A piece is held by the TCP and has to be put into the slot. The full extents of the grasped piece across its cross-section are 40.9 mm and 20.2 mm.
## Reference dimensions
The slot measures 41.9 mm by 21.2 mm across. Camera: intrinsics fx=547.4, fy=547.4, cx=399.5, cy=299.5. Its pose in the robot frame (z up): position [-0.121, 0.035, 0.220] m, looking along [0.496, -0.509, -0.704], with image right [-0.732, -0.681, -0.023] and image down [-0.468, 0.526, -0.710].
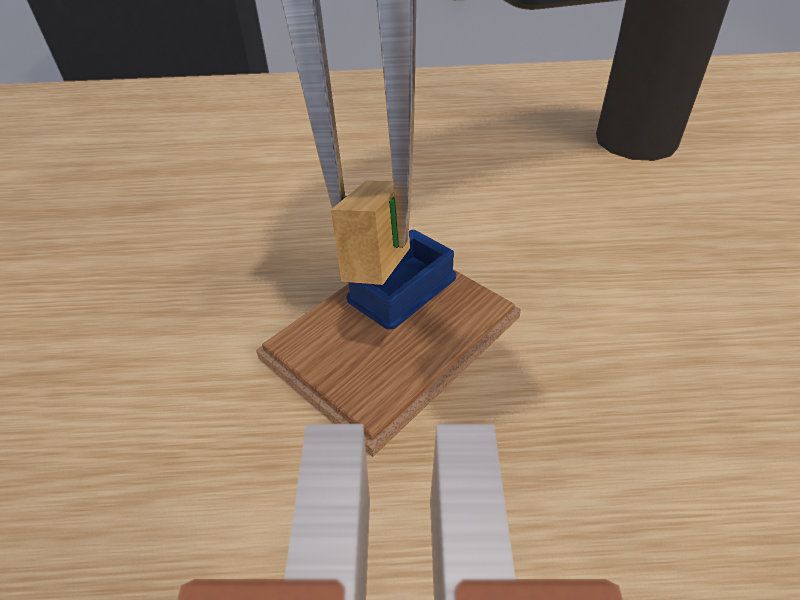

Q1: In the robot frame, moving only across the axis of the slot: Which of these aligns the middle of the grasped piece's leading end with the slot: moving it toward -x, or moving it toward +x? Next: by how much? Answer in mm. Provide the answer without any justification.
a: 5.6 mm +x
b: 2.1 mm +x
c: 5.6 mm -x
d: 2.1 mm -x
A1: a
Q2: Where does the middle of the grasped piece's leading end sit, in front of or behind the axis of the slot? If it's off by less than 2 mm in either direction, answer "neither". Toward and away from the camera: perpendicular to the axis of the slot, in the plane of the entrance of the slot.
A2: In front
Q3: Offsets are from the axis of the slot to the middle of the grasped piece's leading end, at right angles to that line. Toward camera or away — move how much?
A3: 19.8 mm away from the camera.
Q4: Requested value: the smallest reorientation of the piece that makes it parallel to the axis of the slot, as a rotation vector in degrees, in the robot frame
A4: [-9, -13, 0]
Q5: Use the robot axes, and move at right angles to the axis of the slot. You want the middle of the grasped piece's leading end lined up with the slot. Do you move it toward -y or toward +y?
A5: -y
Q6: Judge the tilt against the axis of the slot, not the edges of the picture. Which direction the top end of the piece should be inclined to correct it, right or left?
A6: It should be inclined to the right.
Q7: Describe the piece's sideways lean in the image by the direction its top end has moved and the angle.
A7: Left, 3°
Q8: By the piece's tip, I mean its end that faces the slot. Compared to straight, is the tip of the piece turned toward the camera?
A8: Yes
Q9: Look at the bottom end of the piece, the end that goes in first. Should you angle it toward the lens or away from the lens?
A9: away
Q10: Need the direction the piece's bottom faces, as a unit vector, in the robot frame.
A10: [-0.23, 0.16, -0.96]
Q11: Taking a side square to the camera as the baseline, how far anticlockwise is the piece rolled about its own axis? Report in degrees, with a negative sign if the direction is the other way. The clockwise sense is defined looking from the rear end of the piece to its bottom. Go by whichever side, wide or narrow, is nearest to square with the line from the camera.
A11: -23
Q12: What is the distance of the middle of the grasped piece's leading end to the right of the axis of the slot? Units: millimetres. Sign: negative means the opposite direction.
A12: -12.2
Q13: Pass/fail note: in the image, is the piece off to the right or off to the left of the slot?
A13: Off to the left
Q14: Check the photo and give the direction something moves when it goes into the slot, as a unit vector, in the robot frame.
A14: [0.00, 0.00, -1.00]
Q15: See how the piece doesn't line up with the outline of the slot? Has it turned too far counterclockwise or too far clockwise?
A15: counterclockwise
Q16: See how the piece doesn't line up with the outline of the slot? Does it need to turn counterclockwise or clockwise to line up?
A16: clockwise
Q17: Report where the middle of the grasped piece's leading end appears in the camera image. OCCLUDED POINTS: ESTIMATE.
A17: x=377, y=264
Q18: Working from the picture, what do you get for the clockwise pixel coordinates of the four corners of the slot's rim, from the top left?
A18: x=359, y=273, x=413, y=235, x=442, y=251, x=388, y=292
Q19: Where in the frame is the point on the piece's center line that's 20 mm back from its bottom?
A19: x=373, y=225
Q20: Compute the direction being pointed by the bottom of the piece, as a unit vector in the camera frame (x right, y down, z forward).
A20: [0.08, 0.87, 0.48]
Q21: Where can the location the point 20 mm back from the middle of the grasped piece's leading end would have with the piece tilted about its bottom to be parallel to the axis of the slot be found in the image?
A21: x=375, y=231
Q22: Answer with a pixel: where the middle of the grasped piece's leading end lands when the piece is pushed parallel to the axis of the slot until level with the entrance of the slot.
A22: x=379, y=289
